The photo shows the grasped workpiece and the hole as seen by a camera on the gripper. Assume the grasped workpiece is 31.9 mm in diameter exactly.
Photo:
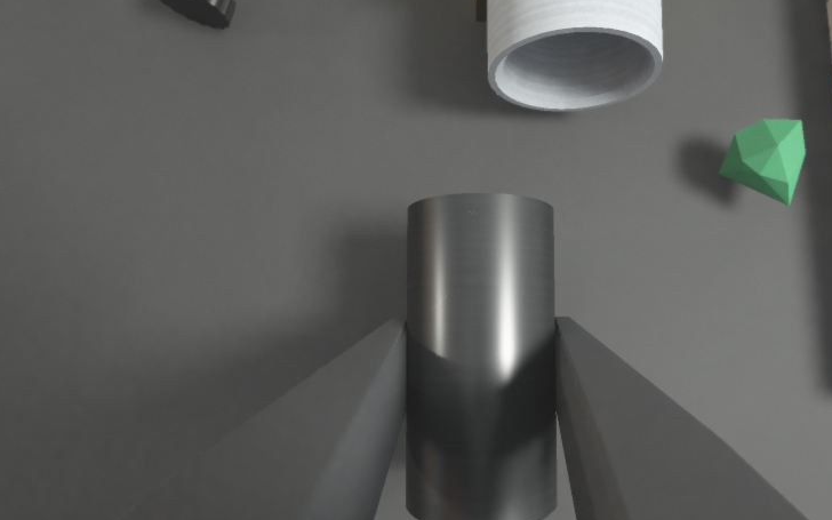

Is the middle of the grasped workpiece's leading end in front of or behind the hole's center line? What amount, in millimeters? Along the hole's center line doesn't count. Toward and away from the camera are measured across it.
3.6 mm in front

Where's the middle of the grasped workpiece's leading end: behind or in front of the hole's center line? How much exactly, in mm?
3.6 mm in front

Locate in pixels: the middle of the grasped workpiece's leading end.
(480, 212)

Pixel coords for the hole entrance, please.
(573, 75)

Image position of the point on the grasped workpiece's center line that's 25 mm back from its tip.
(481, 326)

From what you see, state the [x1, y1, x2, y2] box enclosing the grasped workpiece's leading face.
[407, 193, 553, 226]

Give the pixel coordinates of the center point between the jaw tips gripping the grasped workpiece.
(482, 350)

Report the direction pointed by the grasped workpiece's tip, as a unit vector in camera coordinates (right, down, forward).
[-0.01, -1.00, 0.07]

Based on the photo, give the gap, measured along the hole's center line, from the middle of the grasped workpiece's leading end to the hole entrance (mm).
31.8

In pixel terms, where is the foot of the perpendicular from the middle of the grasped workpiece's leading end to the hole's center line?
(575, 213)

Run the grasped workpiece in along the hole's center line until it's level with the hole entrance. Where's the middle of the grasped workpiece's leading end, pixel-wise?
(480, 71)

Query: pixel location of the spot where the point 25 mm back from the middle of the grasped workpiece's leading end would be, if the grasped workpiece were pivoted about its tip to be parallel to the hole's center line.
(481, 326)
